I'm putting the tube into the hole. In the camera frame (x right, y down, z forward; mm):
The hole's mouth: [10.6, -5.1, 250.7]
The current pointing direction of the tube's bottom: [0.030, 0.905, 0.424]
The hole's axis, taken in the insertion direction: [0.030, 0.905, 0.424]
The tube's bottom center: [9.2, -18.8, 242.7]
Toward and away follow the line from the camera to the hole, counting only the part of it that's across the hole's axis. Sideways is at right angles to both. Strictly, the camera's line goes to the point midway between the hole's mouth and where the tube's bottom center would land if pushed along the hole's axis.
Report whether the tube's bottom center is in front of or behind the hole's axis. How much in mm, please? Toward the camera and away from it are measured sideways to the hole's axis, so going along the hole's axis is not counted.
In front, 1.5 mm
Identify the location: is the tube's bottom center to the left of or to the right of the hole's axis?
Left
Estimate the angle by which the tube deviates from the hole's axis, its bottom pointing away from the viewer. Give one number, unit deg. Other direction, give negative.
0
